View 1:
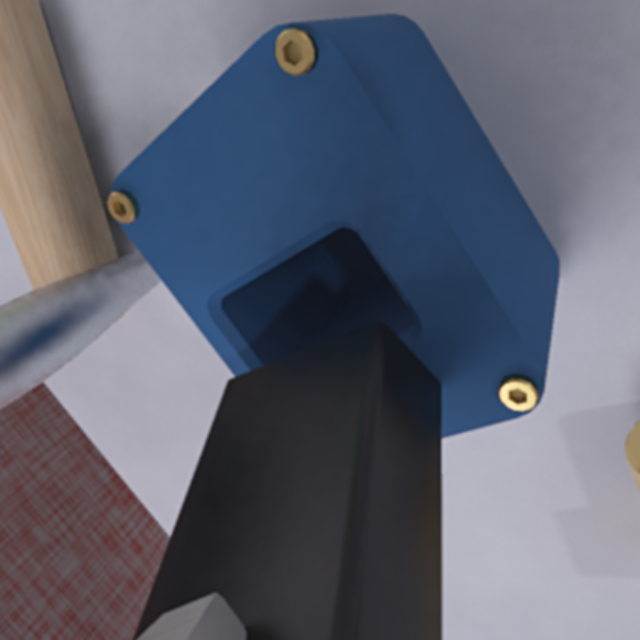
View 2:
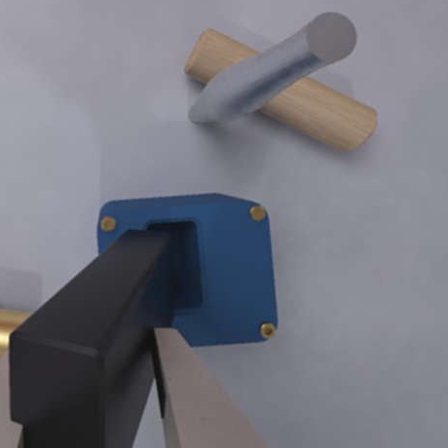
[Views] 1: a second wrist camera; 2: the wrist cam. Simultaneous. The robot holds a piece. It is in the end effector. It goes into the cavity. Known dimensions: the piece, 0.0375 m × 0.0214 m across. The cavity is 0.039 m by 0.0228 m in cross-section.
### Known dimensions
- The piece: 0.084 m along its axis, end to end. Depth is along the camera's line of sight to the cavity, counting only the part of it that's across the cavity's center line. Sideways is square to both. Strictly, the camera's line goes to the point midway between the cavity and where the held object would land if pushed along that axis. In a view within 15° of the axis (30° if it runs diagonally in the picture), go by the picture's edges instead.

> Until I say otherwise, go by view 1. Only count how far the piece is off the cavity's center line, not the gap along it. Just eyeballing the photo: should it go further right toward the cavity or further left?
It should go further left.
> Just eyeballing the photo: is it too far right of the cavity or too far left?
It's too far right.
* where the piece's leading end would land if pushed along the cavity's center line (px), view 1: (341, 366)
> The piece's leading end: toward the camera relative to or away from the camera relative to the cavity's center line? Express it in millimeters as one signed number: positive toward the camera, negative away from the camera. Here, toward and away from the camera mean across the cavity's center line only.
-4.0
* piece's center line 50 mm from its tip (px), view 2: (110, 338)
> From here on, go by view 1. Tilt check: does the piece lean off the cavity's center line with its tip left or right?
left
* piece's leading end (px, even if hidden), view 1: (331, 381)
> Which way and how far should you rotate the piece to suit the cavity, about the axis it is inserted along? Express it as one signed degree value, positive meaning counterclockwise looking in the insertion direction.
+5°
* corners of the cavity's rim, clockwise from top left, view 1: (210, 306), (345, 225), (417, 331), (273, 390)
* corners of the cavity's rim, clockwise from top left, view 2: (146, 224), (197, 220), (204, 309), (153, 313)
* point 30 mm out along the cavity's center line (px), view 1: (211, 422)
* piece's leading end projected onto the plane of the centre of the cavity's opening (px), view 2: (148, 269)
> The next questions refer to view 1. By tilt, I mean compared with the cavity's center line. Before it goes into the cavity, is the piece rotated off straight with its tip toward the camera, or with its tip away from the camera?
It's rotated with its tip toward the camera.
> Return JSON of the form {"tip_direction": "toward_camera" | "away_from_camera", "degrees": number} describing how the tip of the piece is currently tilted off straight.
{"tip_direction": "toward_camera", "degrees": 5}
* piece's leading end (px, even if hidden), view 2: (149, 273)
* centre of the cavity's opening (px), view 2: (175, 266)
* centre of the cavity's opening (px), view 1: (305, 317)
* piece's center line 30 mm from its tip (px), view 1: (299, 550)
